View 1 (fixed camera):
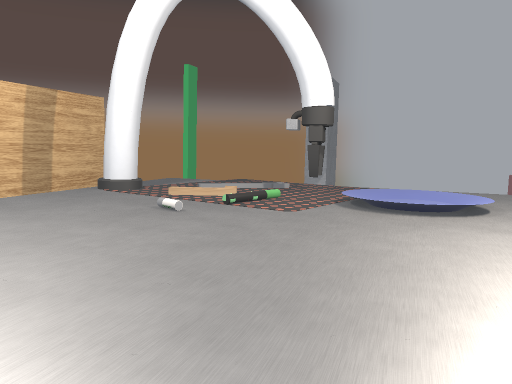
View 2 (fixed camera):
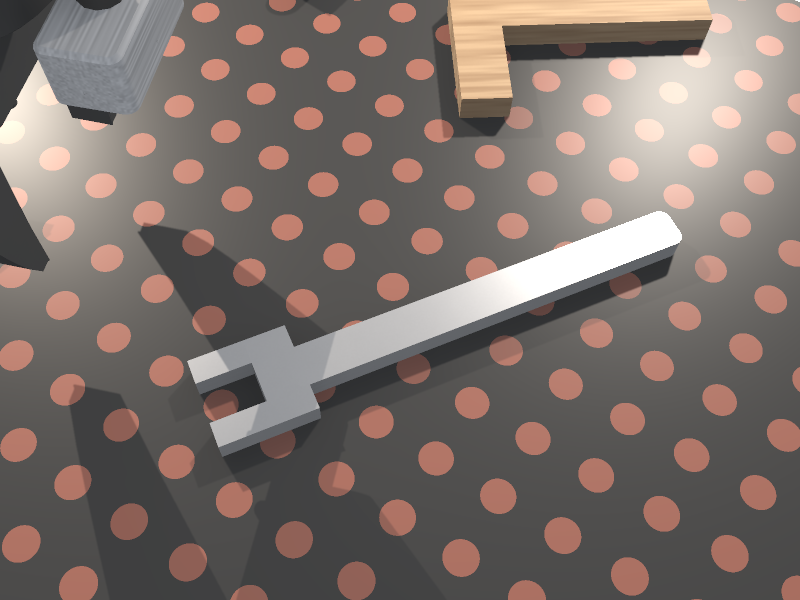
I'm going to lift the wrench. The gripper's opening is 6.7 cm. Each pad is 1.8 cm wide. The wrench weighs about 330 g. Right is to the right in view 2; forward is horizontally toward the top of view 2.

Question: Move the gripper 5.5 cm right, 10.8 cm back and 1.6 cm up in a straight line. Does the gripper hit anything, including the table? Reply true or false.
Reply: false
